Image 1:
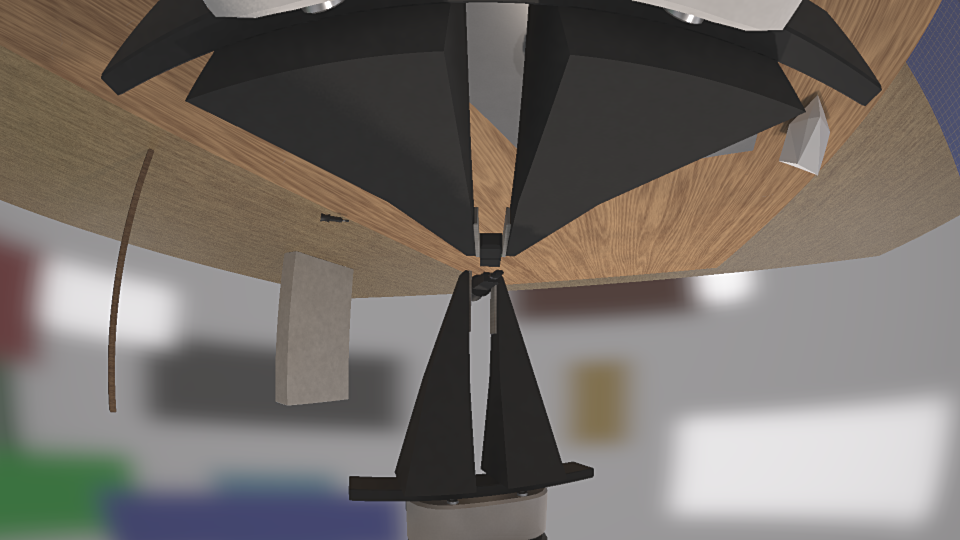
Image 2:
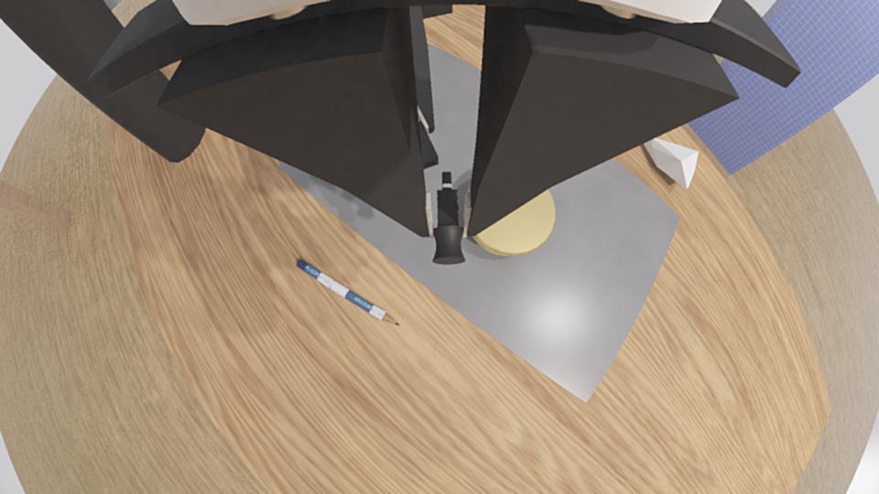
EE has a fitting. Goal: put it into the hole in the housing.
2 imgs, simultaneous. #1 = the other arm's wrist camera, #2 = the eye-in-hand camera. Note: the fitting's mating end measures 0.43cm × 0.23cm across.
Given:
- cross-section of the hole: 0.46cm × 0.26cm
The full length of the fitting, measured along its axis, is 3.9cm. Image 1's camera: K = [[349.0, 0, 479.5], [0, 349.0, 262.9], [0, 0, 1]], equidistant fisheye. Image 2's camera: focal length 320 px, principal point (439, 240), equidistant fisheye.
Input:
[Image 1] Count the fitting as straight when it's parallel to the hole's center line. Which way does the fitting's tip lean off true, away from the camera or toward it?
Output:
Away
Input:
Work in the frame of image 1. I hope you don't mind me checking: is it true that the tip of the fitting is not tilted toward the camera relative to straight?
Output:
Yes
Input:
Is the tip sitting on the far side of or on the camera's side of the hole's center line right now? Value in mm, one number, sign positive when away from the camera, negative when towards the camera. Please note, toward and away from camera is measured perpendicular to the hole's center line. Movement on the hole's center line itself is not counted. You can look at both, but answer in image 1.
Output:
-2.6
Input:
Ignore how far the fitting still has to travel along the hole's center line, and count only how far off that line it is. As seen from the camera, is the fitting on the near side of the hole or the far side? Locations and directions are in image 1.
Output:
near
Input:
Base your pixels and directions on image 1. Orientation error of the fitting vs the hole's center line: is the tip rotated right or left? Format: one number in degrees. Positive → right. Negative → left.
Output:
20
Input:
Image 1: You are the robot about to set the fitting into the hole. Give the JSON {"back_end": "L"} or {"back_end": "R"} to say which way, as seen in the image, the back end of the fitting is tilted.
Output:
{"back_end": "L"}
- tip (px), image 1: (499, 272)
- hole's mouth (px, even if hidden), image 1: (490, 259)
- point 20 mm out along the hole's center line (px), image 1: (489, 272)
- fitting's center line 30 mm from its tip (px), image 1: (477, 287)
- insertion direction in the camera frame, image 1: [-0.01, -0.30, -0.95]
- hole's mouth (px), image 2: (430, 164)
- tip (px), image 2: (446, 172)
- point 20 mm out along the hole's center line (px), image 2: (446, 201)
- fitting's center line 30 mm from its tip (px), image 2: (448, 238)
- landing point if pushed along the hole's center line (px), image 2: (439, 157)
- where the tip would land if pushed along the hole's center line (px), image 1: (500, 266)
